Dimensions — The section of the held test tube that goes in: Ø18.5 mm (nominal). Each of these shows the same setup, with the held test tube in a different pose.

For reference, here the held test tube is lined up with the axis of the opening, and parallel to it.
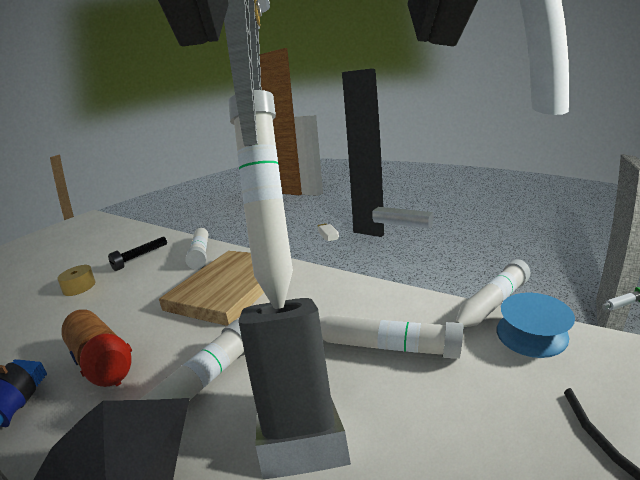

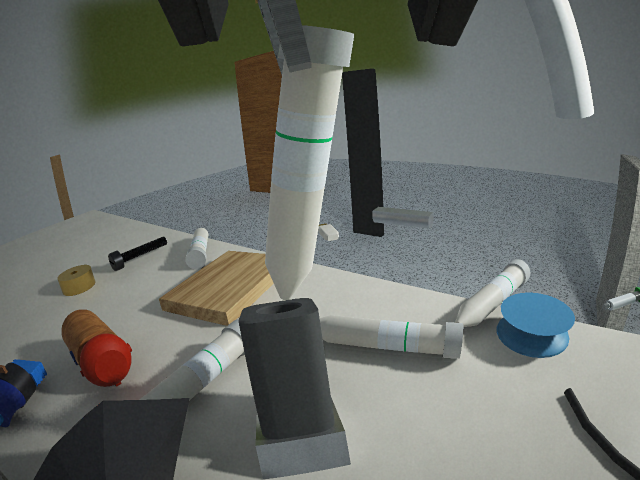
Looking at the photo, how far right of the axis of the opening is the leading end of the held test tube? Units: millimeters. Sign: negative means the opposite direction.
3.6

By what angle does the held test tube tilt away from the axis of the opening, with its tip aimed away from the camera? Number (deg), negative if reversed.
30

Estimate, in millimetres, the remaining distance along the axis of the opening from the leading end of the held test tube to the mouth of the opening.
8.9 mm

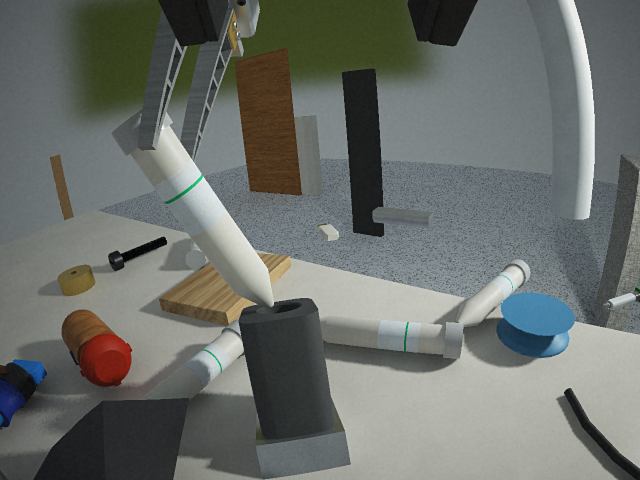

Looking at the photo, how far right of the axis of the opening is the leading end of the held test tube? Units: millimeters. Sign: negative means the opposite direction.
-4.0

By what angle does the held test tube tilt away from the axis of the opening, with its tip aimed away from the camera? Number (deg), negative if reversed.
25

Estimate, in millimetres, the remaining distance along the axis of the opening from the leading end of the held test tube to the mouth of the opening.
2.4 mm

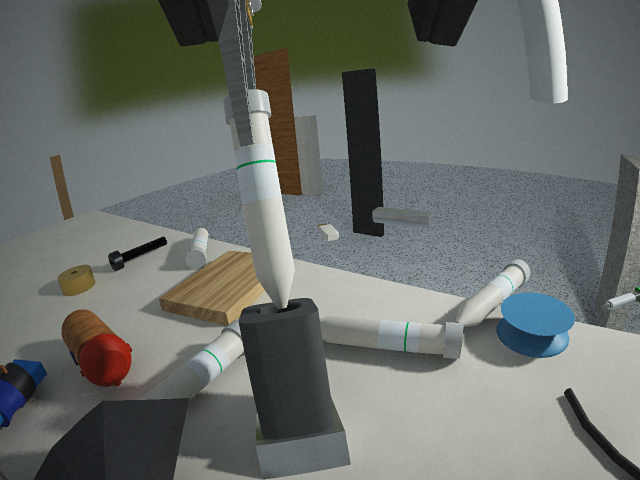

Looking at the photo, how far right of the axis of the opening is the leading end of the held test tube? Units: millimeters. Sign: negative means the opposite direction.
1.5

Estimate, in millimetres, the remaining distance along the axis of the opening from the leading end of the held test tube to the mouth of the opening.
0.2 mm
